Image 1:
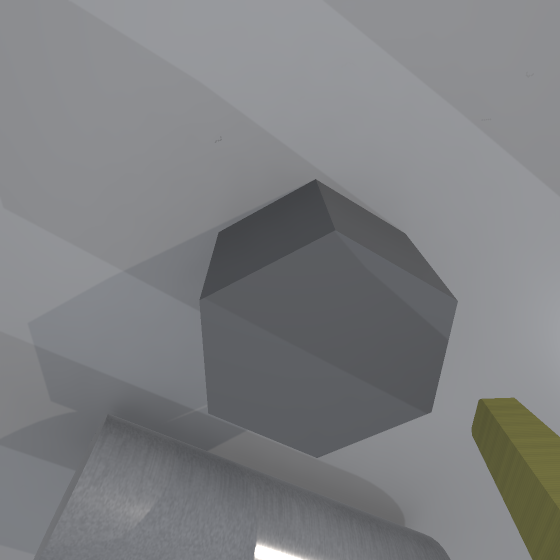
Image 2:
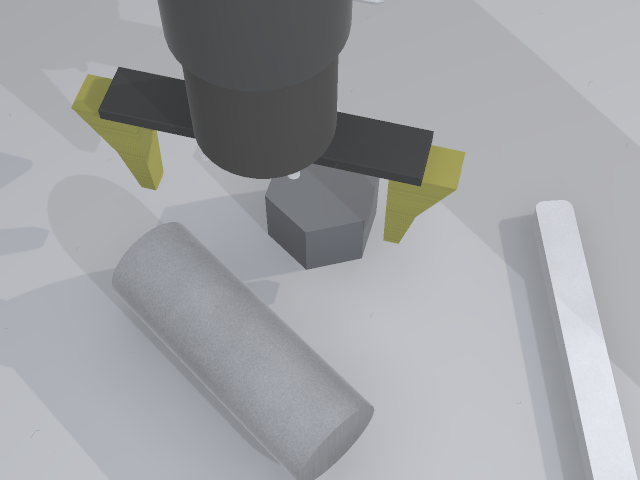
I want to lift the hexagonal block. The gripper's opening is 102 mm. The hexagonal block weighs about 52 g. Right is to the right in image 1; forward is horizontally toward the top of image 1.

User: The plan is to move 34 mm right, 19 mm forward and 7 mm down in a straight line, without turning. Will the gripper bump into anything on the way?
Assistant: No.
